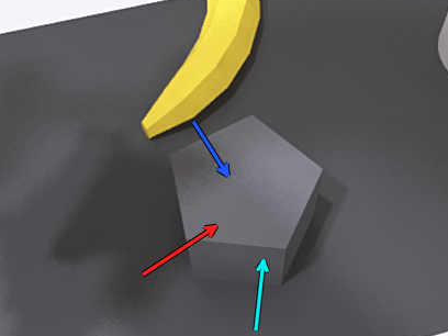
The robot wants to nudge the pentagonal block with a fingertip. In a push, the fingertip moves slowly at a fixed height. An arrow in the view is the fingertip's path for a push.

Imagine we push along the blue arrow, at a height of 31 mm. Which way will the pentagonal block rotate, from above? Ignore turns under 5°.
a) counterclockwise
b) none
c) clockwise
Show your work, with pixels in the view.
The push goes from (194, 122) to (227, 174).
In the view, it goes mostly down.
The center of mass is at (243, 206). Projected to the push's height, it's at (243, 197).
The push's line passes through the center of mass.
Pushing down, through the center of mass, slides it with almost no turn.
Answer: b
